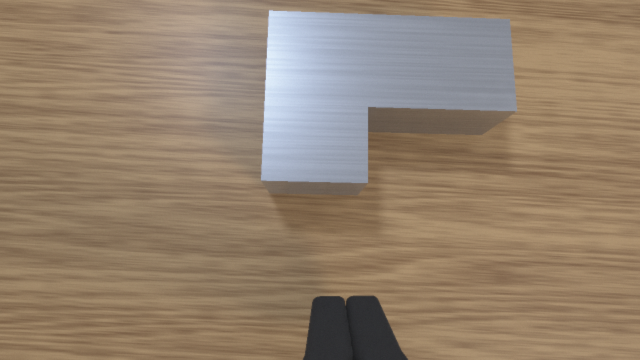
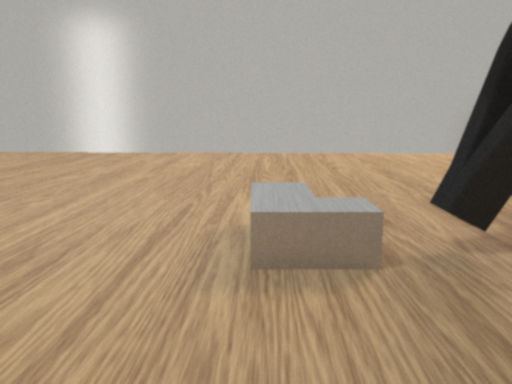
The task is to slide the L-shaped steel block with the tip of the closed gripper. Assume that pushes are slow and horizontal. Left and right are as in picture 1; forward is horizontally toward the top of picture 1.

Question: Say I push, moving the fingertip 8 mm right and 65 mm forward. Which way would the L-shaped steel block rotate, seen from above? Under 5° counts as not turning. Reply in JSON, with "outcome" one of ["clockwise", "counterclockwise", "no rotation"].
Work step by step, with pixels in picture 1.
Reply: The push goes from (344, 328) to (366, 105).
In picture 1, it goes mostly up.
The center of mass is at (368, 94). Projected to the push's height, it's at (370, 89).
The push's line passes through the center of mass.
Pushing up, through the center of mass, slides it with almost no turn.
Answer: {"outcome": "no rotation"}

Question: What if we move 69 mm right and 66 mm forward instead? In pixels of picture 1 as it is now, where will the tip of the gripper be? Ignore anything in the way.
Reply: (562, 105)
